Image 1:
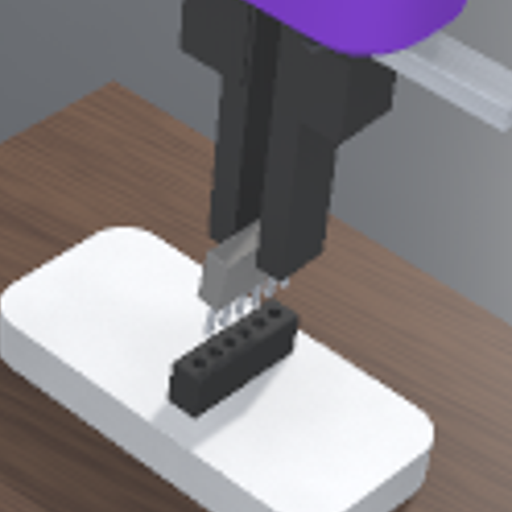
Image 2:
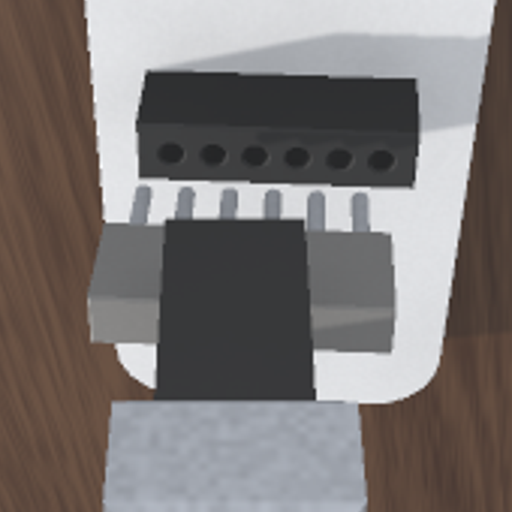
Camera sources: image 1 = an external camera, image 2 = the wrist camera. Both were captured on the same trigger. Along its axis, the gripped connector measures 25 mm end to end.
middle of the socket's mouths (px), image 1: x=237, y=337
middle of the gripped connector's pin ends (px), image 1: x=246, y=308
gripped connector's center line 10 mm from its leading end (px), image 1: x=254, y=276
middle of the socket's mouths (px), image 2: x=276, y=158
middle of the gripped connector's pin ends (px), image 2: x=251, y=195
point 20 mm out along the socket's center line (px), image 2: x=269, y=268
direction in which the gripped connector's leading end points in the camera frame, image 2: [0.05, -0.63, 0.78]
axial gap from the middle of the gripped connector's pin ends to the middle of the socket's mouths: 7 mm
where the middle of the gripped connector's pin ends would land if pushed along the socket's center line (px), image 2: x=254, y=162
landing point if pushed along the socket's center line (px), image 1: x=242, y=330
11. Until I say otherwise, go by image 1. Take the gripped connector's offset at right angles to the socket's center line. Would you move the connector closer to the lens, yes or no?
Yes
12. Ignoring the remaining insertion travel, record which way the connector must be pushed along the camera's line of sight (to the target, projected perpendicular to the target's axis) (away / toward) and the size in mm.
Toward, 3 mm
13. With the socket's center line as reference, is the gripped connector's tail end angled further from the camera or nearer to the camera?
nearer
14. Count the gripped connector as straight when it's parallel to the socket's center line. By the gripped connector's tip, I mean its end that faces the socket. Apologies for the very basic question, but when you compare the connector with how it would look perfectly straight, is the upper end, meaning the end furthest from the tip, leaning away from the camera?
No
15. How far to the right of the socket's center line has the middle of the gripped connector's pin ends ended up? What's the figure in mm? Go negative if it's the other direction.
1
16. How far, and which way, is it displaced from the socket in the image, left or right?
1 mm right
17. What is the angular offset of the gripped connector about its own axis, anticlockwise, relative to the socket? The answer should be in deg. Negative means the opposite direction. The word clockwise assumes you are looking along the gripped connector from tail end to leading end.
0.0
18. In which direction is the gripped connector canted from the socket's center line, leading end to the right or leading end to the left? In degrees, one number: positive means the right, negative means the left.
-3.9
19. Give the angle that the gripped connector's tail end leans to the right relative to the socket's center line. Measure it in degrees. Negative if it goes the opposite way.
3.9
